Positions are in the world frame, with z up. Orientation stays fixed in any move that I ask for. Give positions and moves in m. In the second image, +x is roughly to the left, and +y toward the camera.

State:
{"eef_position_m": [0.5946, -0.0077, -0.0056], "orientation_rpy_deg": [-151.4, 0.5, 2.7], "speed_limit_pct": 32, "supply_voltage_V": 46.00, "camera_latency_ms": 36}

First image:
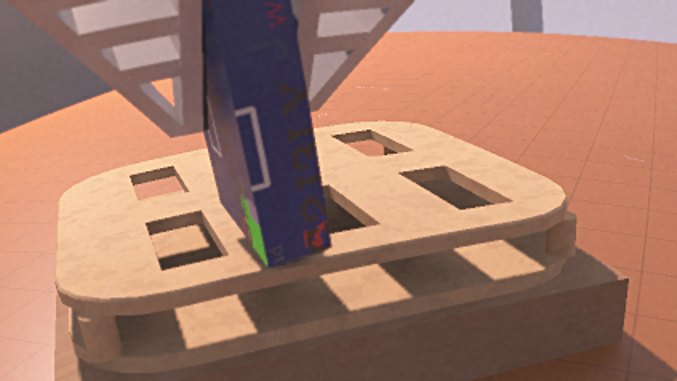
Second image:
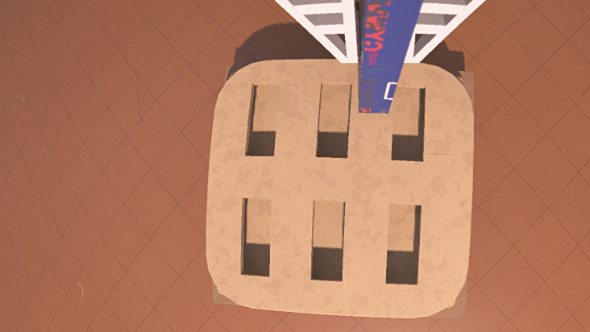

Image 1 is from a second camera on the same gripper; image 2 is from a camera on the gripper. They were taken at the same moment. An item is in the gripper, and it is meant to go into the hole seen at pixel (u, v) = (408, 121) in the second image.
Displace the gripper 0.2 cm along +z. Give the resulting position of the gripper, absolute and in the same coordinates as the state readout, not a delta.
[0.5946, -0.0077, -0.0036]
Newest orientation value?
[-151.4, 0.5, 2.7]
